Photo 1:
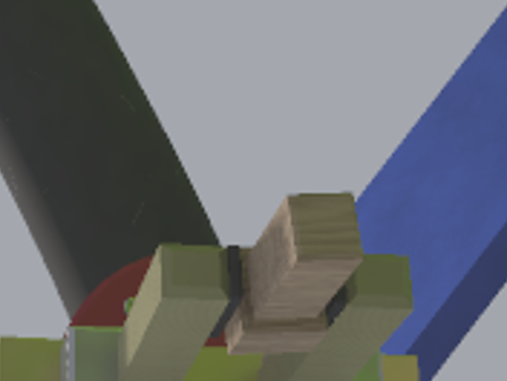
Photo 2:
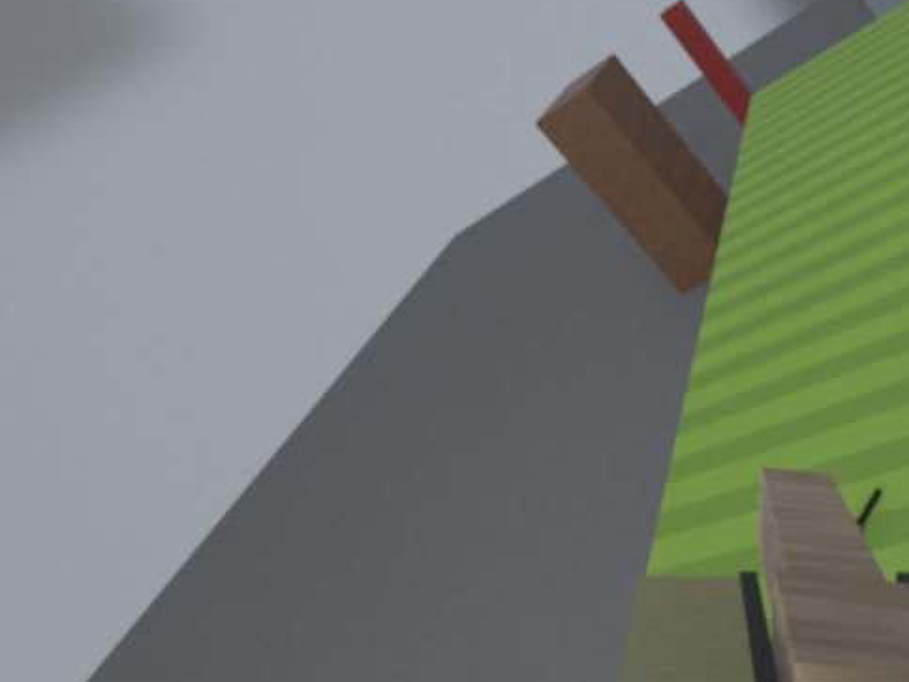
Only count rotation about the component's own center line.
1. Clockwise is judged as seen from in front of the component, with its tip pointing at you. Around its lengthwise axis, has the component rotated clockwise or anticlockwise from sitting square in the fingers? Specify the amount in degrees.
Anticlockwise, 5°

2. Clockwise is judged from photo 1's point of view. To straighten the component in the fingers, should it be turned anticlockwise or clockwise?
Clockwise

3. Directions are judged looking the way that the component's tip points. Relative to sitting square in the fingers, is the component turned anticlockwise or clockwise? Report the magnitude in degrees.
Clockwise, 5°

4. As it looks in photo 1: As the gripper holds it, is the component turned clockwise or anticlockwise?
Anticlockwise
